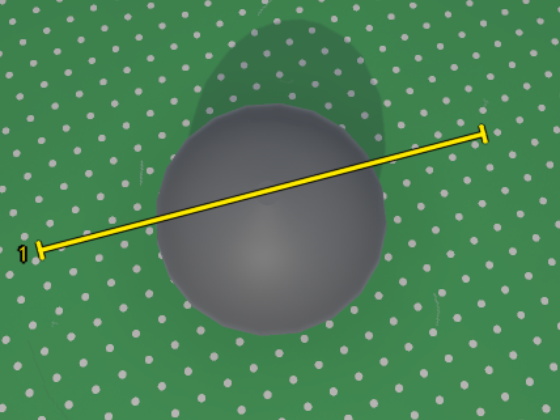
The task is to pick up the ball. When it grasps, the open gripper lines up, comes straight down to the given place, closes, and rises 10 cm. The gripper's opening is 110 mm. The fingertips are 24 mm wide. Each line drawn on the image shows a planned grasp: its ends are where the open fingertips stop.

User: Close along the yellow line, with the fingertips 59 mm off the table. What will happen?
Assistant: It slips out of the fingers as they lift.
